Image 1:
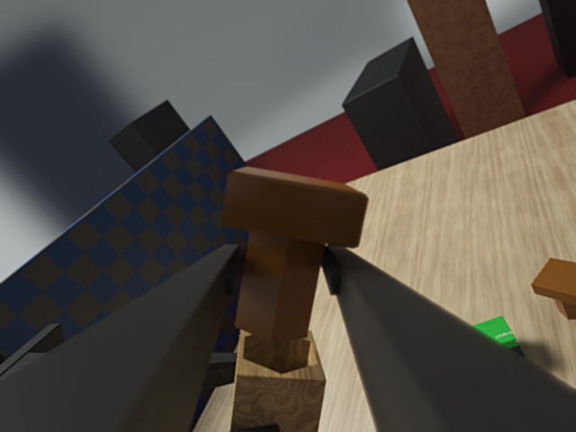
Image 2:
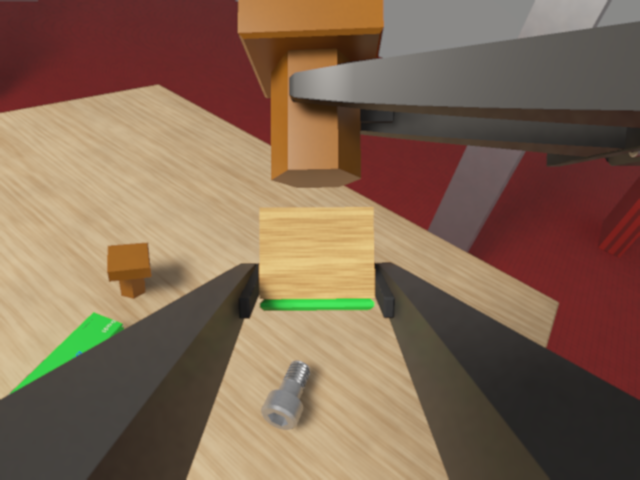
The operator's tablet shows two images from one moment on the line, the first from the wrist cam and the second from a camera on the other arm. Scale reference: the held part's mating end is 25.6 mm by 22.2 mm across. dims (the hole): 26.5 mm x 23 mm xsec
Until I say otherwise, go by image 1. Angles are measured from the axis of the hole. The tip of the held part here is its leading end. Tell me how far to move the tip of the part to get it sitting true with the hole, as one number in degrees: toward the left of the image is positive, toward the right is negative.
-2°
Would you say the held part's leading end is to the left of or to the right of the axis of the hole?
Left
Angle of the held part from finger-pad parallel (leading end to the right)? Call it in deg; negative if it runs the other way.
-9
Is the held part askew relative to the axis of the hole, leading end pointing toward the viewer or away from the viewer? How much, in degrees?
0°
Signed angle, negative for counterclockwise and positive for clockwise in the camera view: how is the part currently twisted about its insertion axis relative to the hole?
4°
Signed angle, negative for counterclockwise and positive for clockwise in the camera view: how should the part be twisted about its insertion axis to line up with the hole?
-4°
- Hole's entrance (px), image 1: [279, 349]
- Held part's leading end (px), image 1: [271, 322]
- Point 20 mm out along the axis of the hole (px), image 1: [287, 291]
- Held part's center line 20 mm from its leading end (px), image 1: [282, 262]
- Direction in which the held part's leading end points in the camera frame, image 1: [-0.17, 0.97, 0.16]
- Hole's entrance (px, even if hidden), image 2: [316, 212]
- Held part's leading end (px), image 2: [315, 179]
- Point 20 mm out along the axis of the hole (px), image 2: [315, 144]
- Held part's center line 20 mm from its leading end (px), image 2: [315, 110]
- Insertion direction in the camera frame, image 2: [0.01, 1.00, -0.04]
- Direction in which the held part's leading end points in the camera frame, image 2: [0.01, 1.00, -0.09]
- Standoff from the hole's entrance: 9.1 mm
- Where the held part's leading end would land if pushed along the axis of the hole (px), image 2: [316, 211]
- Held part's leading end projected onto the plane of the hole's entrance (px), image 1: [268, 348]
